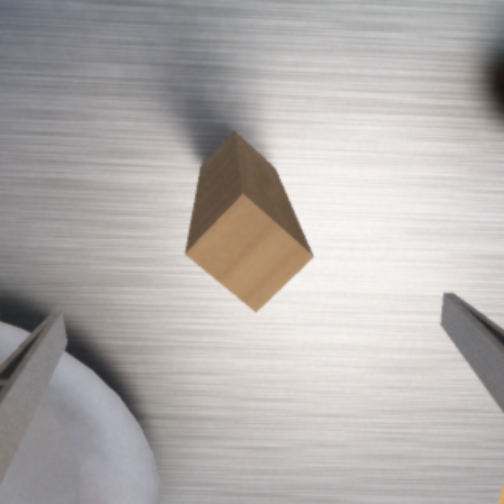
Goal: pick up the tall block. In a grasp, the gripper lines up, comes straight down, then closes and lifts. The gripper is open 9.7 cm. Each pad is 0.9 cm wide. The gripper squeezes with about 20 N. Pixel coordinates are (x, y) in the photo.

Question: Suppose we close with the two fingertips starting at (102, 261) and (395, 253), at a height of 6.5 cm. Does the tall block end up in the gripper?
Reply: No.
